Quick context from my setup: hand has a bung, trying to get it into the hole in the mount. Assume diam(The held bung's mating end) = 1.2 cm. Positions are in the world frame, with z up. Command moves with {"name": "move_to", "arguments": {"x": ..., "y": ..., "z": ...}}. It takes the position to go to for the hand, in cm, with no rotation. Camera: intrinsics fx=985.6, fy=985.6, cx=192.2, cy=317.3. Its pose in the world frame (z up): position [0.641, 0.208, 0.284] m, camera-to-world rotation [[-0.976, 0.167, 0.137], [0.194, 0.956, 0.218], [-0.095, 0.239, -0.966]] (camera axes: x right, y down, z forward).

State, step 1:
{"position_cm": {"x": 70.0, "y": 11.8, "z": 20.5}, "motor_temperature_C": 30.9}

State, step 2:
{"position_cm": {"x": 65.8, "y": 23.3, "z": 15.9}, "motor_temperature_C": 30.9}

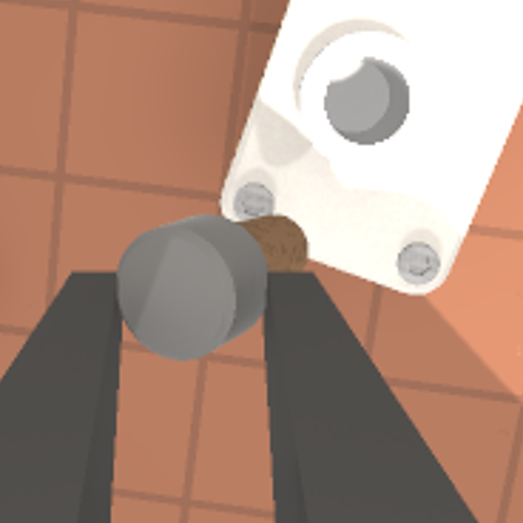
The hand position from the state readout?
{"x": 65.8, "y": 23.3, "z": 15.9}
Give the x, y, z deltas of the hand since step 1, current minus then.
{"x": -4.2, "y": 11.5, "z": -4.6}
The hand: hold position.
{"name": "move_to", "arguments": {"x": 65.8, "y": 23.3, "z": 15.9}}
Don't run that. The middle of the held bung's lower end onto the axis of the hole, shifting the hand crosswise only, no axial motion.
{"name": "move_to", "arguments": {"x": 64.1, "y": 21.4, "z": 15.9}}
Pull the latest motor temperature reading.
30.9 C
